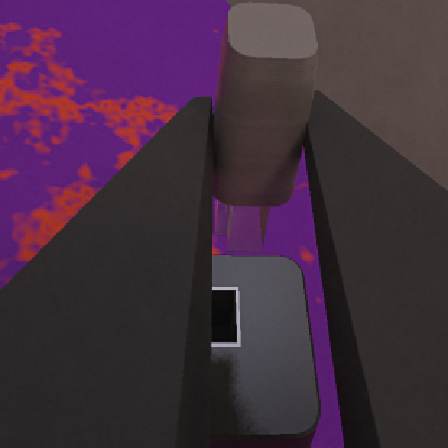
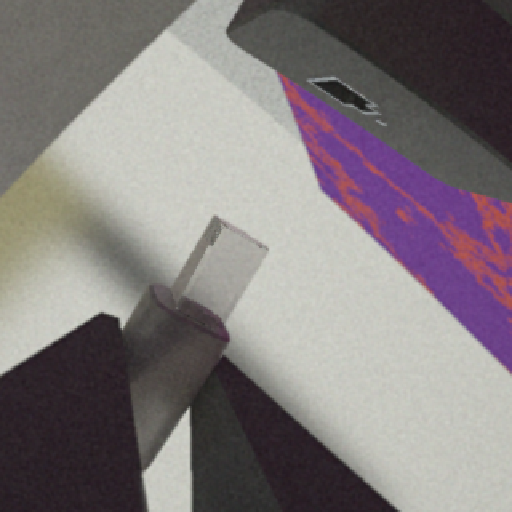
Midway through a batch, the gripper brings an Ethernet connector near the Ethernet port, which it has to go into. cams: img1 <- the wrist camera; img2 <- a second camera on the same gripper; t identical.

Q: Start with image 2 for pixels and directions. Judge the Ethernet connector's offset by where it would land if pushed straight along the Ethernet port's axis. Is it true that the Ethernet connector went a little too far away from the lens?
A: Yes
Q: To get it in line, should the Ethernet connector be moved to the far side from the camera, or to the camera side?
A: To the camera side, 2 mm.
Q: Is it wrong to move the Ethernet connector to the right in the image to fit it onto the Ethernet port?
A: No
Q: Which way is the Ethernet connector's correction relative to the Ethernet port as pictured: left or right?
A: Right
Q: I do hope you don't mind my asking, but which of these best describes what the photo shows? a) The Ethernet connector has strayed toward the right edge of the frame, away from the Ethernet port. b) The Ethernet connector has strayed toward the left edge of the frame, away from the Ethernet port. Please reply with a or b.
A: b
